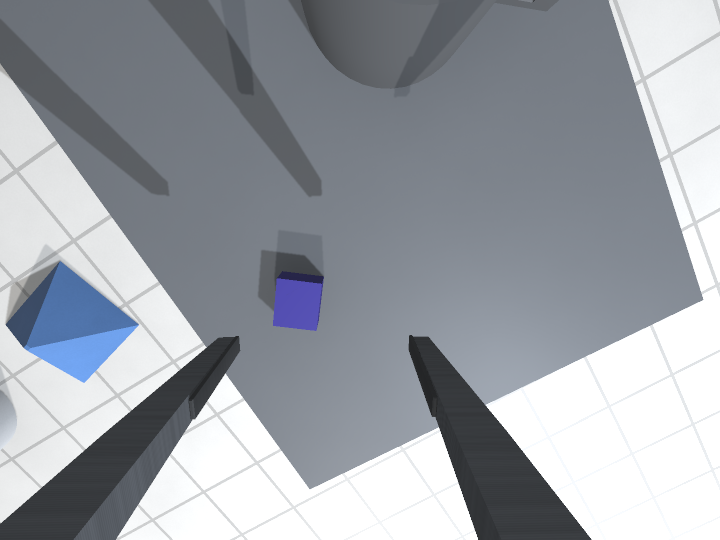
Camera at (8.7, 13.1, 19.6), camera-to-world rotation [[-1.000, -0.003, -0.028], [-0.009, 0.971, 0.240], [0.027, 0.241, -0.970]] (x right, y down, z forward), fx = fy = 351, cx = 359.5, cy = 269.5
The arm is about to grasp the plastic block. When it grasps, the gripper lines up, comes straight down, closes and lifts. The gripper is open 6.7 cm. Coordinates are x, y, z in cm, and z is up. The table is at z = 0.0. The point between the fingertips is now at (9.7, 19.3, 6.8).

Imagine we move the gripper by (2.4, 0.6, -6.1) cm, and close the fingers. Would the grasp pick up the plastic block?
Yes.
